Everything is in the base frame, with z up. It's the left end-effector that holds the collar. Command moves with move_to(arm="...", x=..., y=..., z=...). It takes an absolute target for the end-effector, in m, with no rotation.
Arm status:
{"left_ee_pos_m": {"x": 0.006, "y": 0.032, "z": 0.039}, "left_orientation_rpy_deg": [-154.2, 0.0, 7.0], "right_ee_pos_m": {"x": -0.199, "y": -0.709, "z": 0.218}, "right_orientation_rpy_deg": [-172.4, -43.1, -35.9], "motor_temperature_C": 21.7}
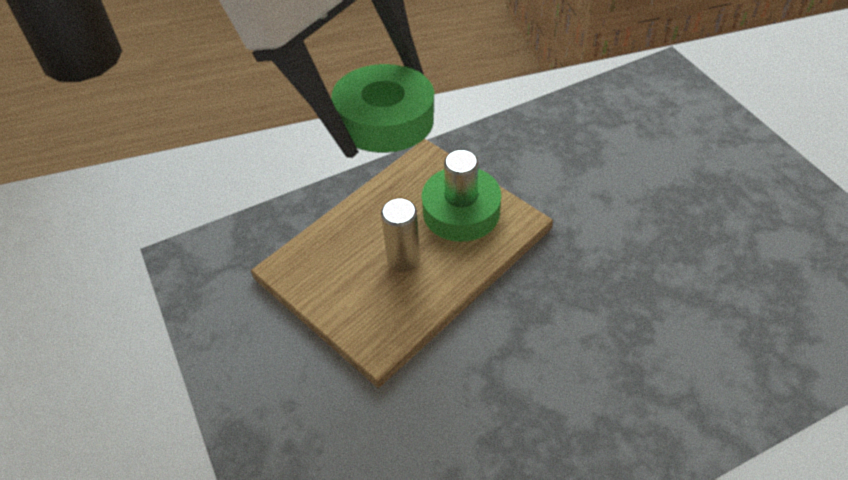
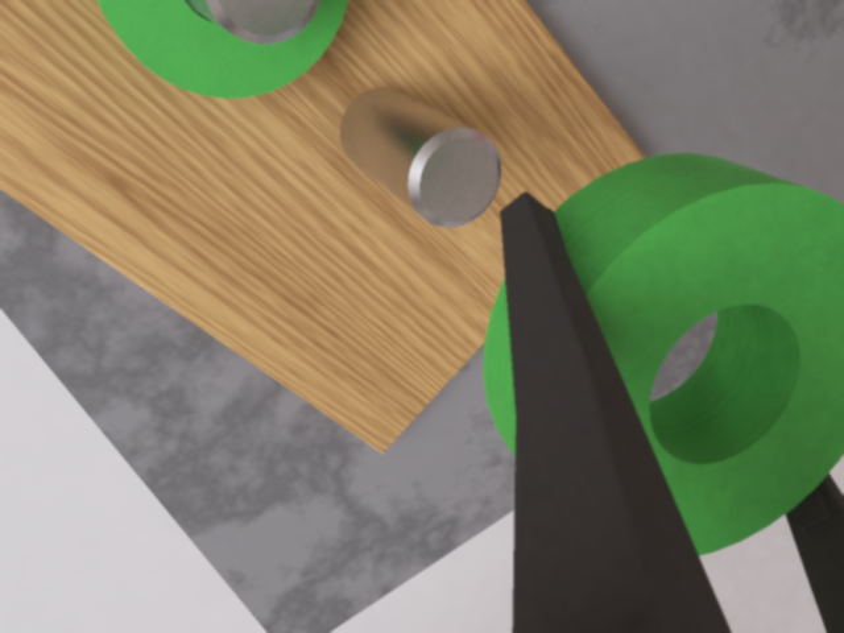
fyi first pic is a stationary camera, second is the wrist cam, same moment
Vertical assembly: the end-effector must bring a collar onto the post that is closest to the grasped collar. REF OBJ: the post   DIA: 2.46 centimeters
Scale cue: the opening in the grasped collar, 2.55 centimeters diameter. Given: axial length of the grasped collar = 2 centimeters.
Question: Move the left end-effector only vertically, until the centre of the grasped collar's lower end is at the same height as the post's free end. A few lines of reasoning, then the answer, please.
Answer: Now at {"x": 0.006, "y": 0.032, "z": 0.039}
Move by {"x": 0.000, "y": 0.000, "z": -0.079}
x: 0.006 + 0.000 = 0.006
y: 0.032 + 0.000 = 0.032
z: 0.039 - 0.079 = -0.040
Answer: move_to(arm="left", x=0.006, y=0.032, z=-0.040)
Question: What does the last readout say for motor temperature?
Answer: 21.7 C
